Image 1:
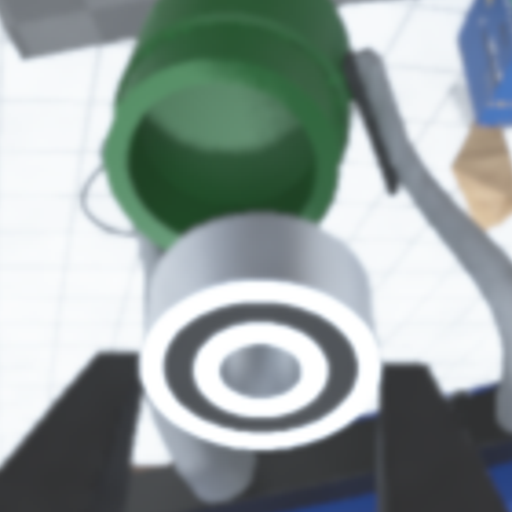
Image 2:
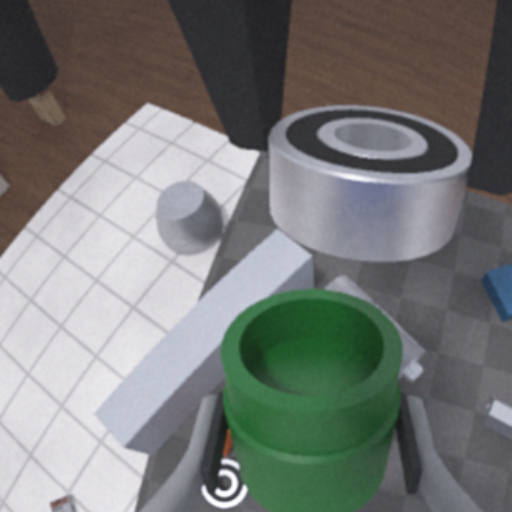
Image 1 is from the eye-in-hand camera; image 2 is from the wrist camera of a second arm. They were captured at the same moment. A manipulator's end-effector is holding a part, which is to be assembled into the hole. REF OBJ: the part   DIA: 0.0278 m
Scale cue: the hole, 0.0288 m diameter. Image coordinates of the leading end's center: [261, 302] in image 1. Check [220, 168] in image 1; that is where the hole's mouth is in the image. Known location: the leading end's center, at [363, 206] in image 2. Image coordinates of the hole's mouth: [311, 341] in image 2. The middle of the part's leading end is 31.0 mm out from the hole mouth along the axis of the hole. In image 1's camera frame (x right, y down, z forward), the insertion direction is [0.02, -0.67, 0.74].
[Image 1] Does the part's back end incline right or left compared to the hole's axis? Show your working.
Leading end at [261, 302]
10 mm back along its center line: [260, 360]
If it were straight, that would be at [255, 355]
The difference has a component of 6.5 px right
At about 8.54 px/mm, that's 6.5 / 8.54 = 0.8 mm
Its back end leans asin(0.8 / 10) = 5° that way, so its leading end points left
Answer: Right
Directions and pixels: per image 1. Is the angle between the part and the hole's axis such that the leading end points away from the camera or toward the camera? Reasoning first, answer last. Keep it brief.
If it were straight, the part would be seen about 39° from end-on
It's seen about 43° from end-on
Its back end leans 43 - 39 = 4° away from the camera, so its leading end points toward the camera
Answer: Toward
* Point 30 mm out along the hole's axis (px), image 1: [194, 292]
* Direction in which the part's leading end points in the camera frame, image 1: [-0.04, -0.73, 0.69]
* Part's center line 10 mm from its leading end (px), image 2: [371, 148]
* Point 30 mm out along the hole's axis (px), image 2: [312, 202]
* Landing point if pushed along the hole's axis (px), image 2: [351, 354]
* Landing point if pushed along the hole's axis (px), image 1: [277, 172]
